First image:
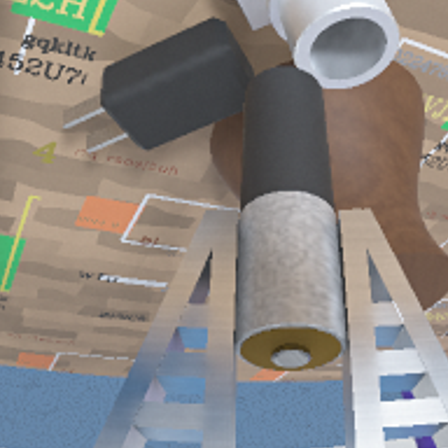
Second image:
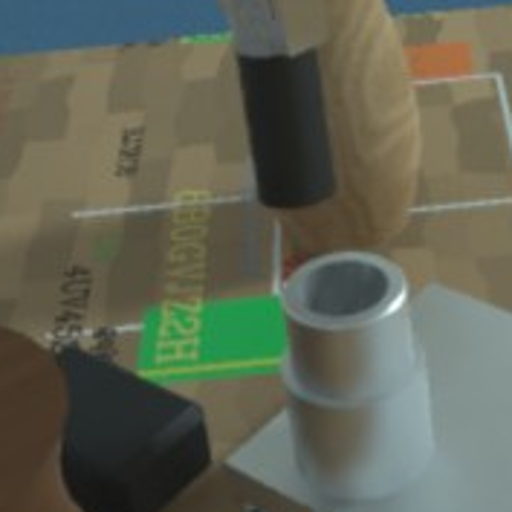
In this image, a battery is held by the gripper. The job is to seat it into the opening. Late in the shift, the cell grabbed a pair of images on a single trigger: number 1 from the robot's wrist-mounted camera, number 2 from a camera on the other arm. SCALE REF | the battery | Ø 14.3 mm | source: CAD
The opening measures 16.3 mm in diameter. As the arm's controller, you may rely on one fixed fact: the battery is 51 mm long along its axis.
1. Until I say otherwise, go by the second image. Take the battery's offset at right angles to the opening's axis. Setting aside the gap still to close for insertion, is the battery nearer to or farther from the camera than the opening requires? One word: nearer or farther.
farther
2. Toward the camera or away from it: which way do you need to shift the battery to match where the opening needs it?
Toward
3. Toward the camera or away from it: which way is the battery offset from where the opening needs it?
Away
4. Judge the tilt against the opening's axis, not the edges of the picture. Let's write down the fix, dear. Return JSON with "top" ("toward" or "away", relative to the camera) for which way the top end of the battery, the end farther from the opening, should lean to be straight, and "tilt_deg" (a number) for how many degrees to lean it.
{"top": "toward", "tilt_deg": 11}
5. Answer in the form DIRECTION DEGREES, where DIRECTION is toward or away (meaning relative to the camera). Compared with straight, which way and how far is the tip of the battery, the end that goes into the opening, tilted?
toward 11
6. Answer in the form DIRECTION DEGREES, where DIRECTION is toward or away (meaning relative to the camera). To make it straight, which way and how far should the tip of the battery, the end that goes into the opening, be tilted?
away 11
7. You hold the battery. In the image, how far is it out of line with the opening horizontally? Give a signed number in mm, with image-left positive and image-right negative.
+5.8 mm
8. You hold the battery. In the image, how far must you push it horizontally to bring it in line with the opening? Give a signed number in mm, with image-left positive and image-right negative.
-5.8 mm
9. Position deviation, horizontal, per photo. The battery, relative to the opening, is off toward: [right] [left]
Left
